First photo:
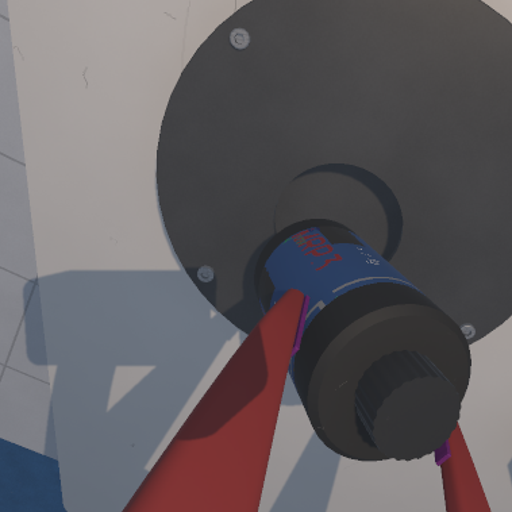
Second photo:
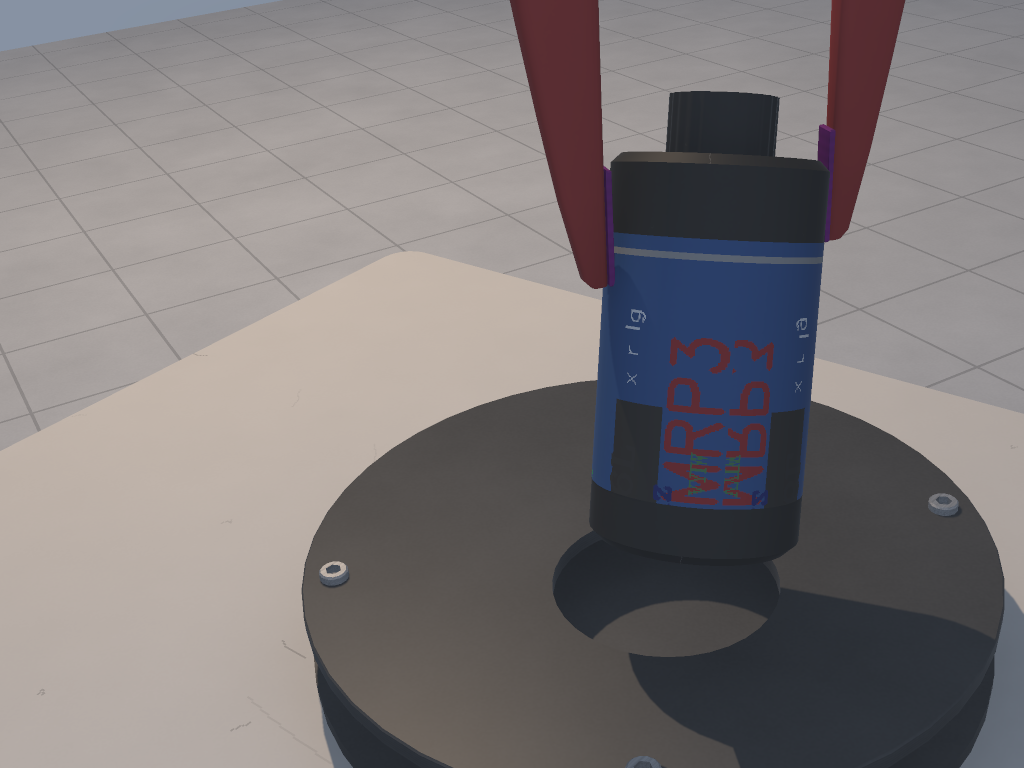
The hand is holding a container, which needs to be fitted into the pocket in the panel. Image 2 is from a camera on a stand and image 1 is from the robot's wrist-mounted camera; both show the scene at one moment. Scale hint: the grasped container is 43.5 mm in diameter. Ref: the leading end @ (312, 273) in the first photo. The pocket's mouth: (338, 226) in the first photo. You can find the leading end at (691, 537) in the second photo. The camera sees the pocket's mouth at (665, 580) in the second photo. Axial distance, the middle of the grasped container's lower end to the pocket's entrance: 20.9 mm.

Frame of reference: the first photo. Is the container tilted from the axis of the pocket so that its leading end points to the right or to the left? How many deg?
20° left

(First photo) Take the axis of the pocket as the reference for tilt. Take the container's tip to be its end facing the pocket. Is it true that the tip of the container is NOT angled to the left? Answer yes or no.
no

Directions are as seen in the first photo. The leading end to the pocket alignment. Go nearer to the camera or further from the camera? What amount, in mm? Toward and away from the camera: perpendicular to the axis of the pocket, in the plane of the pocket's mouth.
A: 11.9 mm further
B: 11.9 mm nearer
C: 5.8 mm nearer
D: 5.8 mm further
B

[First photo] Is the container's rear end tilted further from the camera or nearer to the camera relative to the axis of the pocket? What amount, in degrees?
9° nearer

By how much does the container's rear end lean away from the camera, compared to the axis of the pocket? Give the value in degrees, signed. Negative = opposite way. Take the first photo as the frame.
-9
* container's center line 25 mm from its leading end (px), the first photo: (331, 300)
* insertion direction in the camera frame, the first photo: [0.01, -0.40, 0.92]
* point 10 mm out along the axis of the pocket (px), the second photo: (664, 544)
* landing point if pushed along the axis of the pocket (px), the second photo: (691, 615)
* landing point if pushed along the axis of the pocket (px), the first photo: (317, 250)
